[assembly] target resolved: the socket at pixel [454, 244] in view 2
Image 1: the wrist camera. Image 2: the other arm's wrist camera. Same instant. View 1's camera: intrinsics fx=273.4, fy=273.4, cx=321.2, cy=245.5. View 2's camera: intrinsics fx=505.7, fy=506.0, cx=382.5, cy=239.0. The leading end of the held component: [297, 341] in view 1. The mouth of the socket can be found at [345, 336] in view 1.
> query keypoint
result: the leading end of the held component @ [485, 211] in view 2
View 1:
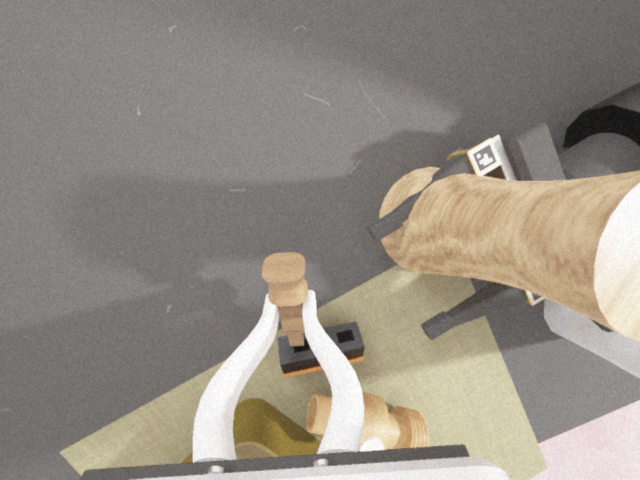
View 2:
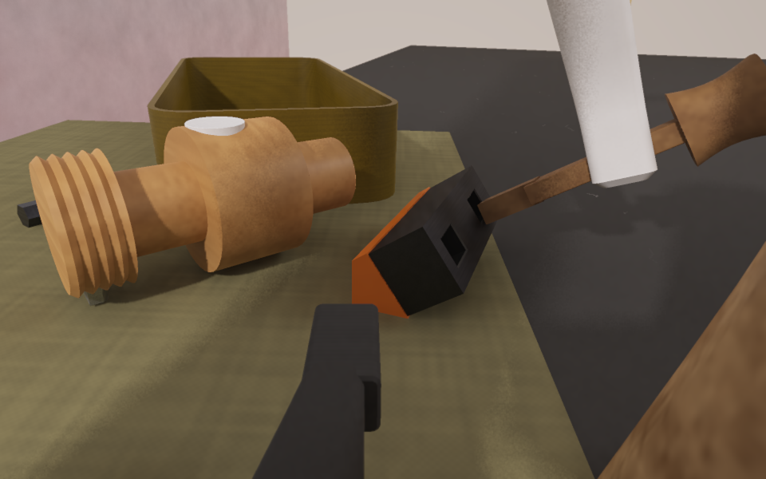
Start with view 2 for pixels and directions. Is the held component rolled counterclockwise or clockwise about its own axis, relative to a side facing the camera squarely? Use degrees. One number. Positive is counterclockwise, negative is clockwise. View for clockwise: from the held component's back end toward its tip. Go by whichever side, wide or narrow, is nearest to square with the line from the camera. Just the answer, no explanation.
+5

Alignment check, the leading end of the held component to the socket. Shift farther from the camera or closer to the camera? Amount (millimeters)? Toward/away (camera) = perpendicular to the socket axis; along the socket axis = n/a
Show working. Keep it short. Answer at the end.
View 2: tip at [485, 211], socket at [454, 244]
View 1: tip at [297, 341], socket at [345, 336]
Let g be the gap along the axis, d the offset away from view 2's camera, and s the offset downward in view 2
s ≈ -4.9 mm
In view 2 it looks 13.6 mm out along the axis: 0.92 g + 0.38 d + 0.01 s = 13.6
In view 1 it looks -34.2 mm across the axis (right is positive): -1.0 d - 0.07 s = -34.2
Solving: g = 0.6 mm, d = 34.5 mm
Answer: Closer, 34.5 mm

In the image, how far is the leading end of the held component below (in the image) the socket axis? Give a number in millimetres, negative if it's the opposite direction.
-4.9

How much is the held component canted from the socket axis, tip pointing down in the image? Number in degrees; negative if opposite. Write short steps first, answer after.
Tip at [485, 211]
50 mm back along its center line: [645, 144]
If it were straight, that would be at [641, 136]
The difference has a component of 9.3 px down in the image
At about 3.58 px/mm, that's 9.3 / 3.58 = 2.6 mm
Its back end leans asin(2.6 / 50) = 3° that way, so its tip points up in the image
Answer: -3

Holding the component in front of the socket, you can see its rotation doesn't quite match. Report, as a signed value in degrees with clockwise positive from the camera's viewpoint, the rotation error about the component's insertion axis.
+9 degrees
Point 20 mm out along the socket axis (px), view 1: [346, 322]
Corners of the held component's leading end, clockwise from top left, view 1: [290, 337], [303, 336], [303, 345], [290, 346]
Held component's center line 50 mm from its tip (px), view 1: [289, 299]
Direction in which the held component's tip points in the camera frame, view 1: [0.03, 0.73, 0.68]
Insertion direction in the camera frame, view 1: [0.04, 0.69, 0.72]
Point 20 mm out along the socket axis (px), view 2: [522, 213]
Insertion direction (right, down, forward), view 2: [-0.77, 0.40, 0.49]
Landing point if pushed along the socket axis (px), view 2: [484, 212]
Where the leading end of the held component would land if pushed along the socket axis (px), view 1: [297, 341]
